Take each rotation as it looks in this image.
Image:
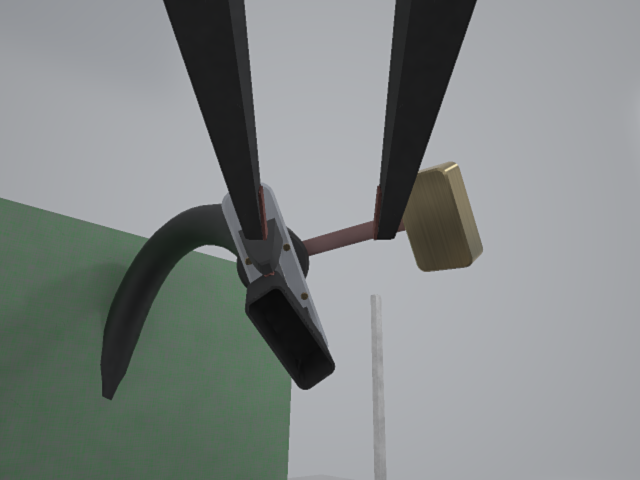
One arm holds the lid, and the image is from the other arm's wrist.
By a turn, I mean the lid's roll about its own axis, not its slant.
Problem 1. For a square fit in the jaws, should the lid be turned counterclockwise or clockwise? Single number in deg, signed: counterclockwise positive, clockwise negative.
-13.9
